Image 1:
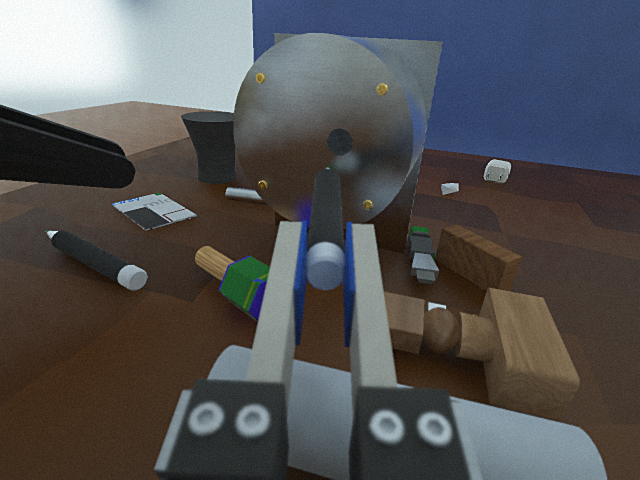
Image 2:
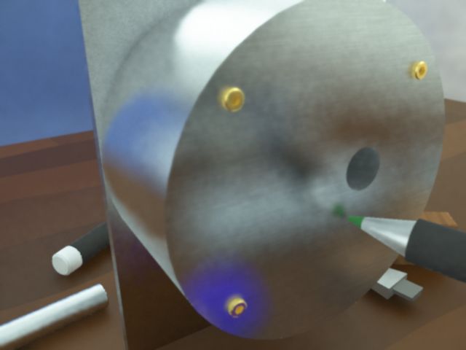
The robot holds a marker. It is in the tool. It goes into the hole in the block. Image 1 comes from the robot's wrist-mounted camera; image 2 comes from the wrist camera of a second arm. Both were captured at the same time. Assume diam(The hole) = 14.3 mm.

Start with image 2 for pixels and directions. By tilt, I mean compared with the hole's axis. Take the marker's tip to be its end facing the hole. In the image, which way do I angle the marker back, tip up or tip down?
Tip up
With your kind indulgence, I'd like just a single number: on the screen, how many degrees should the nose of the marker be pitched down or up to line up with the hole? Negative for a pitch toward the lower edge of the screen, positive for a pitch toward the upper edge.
+8°
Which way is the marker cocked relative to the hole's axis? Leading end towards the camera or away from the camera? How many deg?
towards, 18°
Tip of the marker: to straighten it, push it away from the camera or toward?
Away
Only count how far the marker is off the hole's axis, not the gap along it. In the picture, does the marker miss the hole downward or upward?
It misses downward in the picture.
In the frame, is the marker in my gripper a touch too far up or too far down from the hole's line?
down
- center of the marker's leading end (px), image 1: [327, 168]
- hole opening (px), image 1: [339, 142]
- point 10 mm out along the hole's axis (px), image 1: [333, 146]
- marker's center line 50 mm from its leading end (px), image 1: [326, 206]
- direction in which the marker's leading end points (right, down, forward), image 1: [0.03, -0.50, 0.87]
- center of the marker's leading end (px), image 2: [348, 218]
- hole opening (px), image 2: [363, 169]
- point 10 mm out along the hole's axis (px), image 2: [389, 179]
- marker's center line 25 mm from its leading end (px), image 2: [431, 246]
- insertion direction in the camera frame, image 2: [-0.52, -0.32, 0.79]
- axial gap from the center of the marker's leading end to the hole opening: 1.0 mm
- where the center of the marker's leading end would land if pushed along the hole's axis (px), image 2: [346, 216]
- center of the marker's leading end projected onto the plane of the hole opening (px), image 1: [328, 168]
